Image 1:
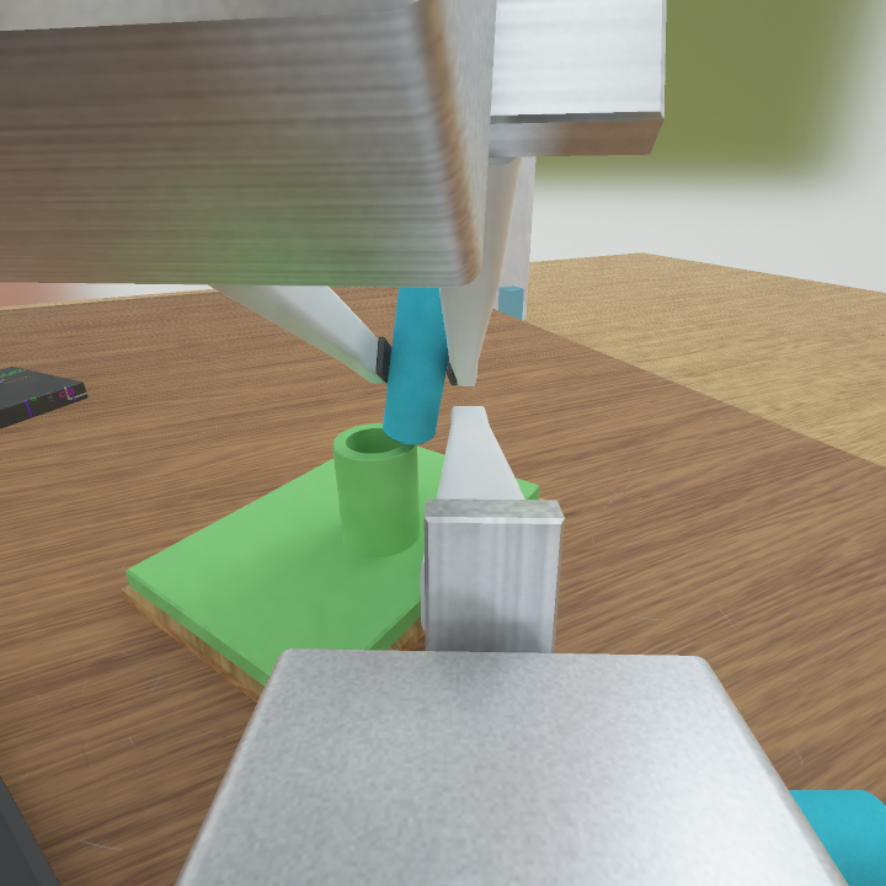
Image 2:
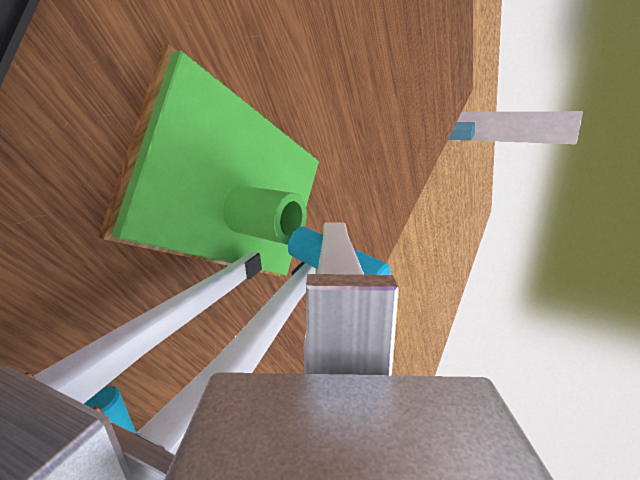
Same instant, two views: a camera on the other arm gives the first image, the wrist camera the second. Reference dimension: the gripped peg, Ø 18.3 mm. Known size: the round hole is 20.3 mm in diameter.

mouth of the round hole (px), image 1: (374, 440)
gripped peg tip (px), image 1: (408, 432)
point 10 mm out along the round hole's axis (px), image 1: (373, 414)
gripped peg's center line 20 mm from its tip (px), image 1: (416, 380)
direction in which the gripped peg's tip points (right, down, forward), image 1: [-0.16, 0.84, 0.51]
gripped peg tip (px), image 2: (296, 240)
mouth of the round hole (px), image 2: (291, 219)
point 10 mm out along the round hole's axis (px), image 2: (306, 221)
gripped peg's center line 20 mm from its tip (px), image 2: (324, 254)
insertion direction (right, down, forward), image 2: [-0.83, -0.18, 0.53]
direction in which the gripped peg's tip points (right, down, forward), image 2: [-0.78, -0.36, 0.51]
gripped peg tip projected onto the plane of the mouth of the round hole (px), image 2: (291, 239)
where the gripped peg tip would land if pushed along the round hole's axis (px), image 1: (409, 442)
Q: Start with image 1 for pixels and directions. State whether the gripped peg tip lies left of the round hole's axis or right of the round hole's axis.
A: right
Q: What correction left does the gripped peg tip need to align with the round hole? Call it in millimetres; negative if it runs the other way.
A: 11.8
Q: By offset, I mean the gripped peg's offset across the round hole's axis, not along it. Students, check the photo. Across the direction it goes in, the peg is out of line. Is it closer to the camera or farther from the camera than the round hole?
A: Closer
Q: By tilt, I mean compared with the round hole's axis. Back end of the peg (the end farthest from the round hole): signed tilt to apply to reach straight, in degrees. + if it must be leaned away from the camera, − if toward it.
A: 6°
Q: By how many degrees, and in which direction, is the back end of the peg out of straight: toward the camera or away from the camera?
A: 6°, toward the camera
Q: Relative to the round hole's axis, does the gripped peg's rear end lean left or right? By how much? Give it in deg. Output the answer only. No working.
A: 9° right
